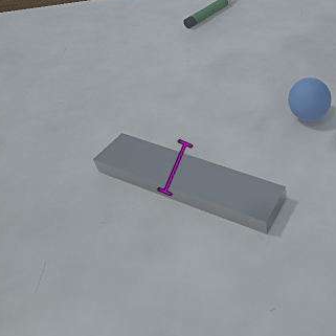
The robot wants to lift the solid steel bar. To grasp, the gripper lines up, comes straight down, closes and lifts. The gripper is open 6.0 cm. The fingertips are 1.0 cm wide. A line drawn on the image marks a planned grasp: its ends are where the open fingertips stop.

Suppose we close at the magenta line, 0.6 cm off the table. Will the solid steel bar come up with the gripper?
No
